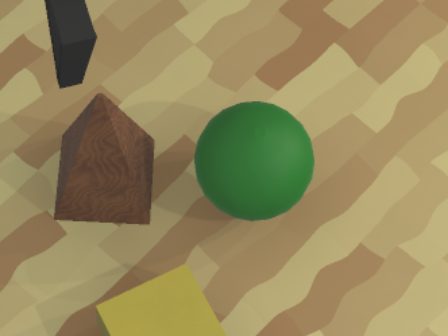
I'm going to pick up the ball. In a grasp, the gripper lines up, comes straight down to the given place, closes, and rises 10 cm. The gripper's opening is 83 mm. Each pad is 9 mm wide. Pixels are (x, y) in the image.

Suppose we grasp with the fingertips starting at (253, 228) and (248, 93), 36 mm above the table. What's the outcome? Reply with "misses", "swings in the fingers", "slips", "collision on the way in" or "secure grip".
secure grip
